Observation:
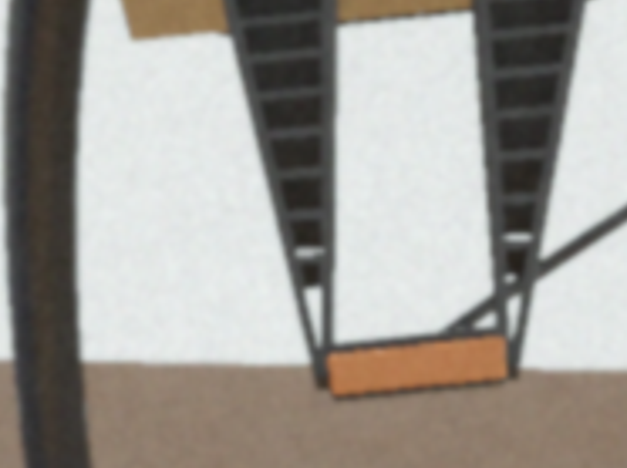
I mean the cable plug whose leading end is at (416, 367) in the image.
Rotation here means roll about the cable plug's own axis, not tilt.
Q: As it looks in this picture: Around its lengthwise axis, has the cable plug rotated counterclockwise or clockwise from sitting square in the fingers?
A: Counterclockwise
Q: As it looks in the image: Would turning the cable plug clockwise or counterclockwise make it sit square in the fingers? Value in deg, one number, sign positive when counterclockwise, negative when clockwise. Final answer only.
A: -3
